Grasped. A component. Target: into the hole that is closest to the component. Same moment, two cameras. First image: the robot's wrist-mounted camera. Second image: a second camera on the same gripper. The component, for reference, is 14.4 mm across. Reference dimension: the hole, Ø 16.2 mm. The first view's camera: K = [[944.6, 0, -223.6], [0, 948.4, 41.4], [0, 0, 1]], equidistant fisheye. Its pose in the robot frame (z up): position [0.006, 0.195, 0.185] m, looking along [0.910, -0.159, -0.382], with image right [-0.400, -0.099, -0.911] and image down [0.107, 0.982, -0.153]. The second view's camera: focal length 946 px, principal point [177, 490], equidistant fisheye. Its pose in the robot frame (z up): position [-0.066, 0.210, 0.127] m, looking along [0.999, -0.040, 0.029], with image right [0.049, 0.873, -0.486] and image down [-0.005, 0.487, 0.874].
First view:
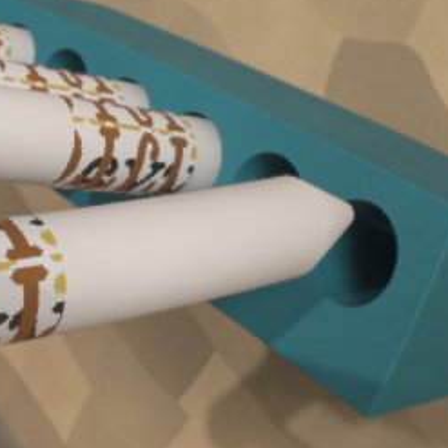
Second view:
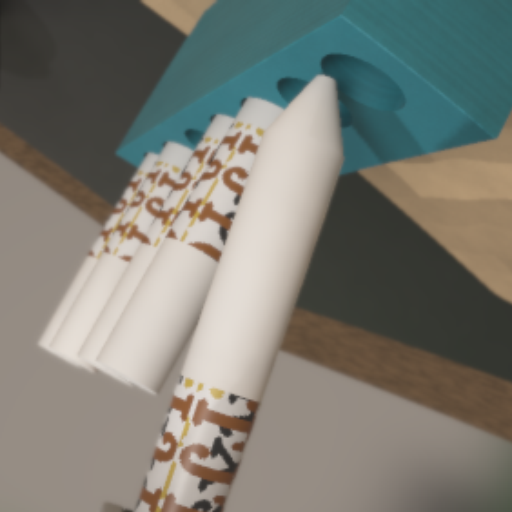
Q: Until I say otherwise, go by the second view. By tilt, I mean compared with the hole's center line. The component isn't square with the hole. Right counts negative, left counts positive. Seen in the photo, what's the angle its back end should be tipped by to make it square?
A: 11°
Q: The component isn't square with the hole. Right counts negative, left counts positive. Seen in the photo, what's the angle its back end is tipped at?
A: -11°
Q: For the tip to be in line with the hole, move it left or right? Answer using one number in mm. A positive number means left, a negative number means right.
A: -5.7
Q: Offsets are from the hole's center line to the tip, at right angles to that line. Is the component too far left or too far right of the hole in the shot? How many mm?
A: Left, 5.7 mm
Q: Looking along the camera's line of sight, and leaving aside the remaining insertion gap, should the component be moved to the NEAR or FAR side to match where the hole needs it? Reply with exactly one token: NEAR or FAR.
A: NEAR
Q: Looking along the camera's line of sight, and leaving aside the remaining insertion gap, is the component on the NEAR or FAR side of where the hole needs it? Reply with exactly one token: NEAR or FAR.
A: FAR
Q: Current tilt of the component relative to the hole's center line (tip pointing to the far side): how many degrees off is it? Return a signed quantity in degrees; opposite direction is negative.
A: -6
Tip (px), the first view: [344, 214]
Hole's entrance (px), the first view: [353, 253]
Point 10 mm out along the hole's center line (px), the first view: [318, 253]
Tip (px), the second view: [326, 79]
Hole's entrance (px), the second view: [362, 82]
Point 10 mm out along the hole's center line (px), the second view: [336, 128]
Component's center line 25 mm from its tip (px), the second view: [281, 211]
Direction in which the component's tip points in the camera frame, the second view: [0.32, -0.94, -0.15]
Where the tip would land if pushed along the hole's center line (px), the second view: [332, 69]
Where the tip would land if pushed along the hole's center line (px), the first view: [352, 214]
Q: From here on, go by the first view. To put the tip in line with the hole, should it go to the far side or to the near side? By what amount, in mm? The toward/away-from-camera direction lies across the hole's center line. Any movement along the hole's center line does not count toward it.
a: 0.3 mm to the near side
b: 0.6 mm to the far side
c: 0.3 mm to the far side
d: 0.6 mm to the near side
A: d
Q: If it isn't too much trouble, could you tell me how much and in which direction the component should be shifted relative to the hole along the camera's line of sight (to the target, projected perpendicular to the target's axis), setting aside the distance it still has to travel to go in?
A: 0.6 mm toward the camera
